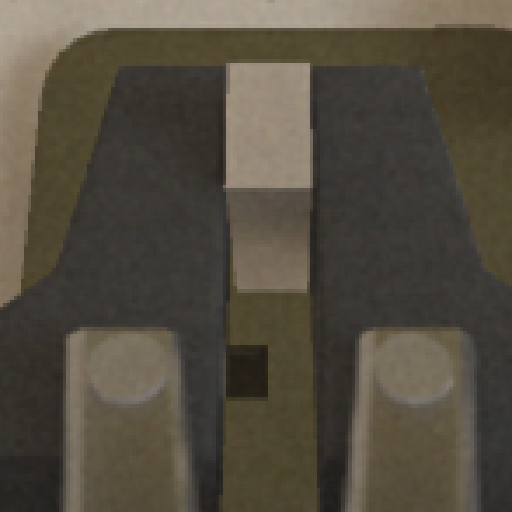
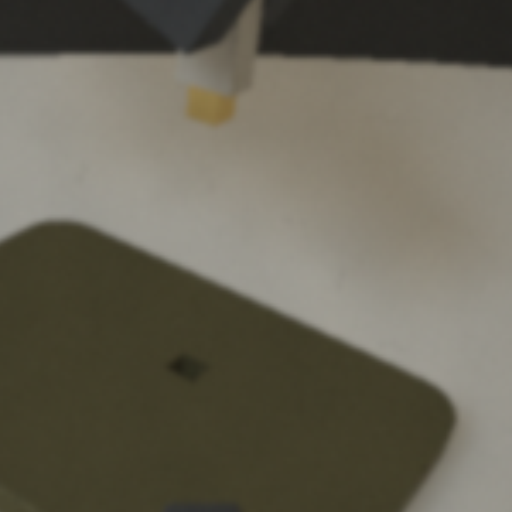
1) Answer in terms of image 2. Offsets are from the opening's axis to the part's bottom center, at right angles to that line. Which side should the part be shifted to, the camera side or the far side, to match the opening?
The far side, 3 mm.
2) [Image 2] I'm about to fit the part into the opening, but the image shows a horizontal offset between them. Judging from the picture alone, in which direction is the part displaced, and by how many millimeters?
Left, 2 mm.
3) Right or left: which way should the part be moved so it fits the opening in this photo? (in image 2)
right
